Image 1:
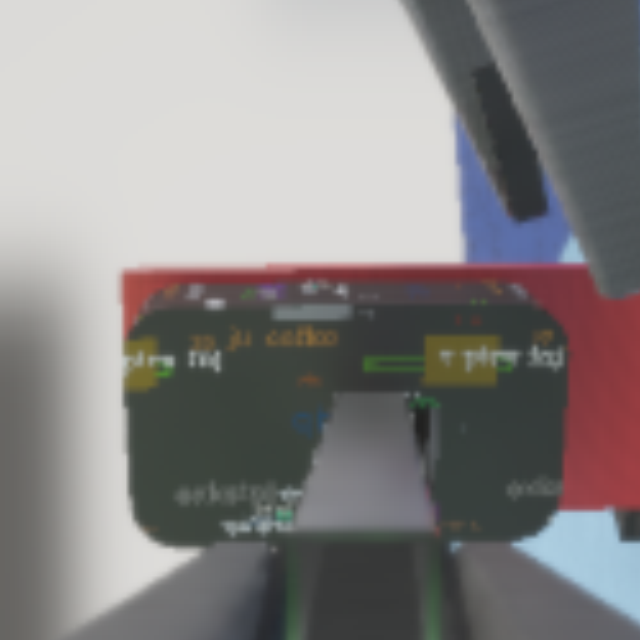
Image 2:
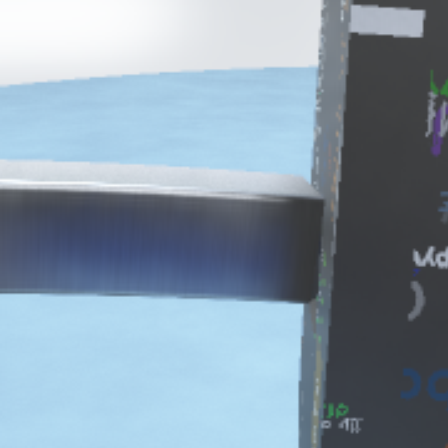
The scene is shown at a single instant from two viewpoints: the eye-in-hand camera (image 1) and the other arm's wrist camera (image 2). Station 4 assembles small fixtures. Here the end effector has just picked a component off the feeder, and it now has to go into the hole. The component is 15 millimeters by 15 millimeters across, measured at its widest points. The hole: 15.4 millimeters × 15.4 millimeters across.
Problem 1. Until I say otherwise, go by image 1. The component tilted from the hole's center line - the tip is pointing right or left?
right

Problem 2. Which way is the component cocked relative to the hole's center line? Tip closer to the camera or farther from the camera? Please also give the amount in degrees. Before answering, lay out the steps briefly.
Tip at (371, 429)
50 mm back along its center line: (369, 466)
If it were straight, that would be at (392, 517)
The difference has a component of 53.4 px closer to the camera
At about 5.56 px/mm, that's 53.4 / 5.56 = 9.6 mm
Its rear end leans asin(9.6 / 50) = 11° that way, so its tip points farther from the camera
=> farther, 11°

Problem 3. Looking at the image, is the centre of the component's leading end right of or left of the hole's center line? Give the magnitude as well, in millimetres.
left, 3.4 mm

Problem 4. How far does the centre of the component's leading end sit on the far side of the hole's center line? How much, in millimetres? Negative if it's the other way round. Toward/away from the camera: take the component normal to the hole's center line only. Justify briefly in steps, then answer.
Image 1: tip at (371, 429), hole at (393, 447)
Image 2: tip at (304, 237), hole at (315, 261)
Let g be the gap along the axis, d the offset away from image 1's camera, and s the offset to the right in image 1
s ≈ -3.4 mm
In image 1 it looks -4.8 mm out along the axis: 0.32 g + 0.95 d + 0.02 s = -4.8
In image 2 it looks 1.6 mm out along the axis: 1.0 g + 0.07 d = 1.6
Solving: g = 2.0 mm, d = -5.7 mm
=> -5.7
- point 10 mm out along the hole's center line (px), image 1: (397, 462)
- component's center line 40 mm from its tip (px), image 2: (10, 224)
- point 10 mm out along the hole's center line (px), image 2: (245, 259)
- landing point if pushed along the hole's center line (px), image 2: (319, 238)
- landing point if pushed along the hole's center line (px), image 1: (371, 426)

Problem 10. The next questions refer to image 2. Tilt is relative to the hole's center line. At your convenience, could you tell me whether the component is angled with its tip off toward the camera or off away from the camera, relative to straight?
Away

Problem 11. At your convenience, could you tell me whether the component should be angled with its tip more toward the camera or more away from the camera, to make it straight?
Toward

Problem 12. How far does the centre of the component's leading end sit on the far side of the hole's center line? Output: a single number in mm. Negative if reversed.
-5.8

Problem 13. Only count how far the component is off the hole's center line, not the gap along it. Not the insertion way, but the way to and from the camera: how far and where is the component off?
5.8 mm too close to the camera
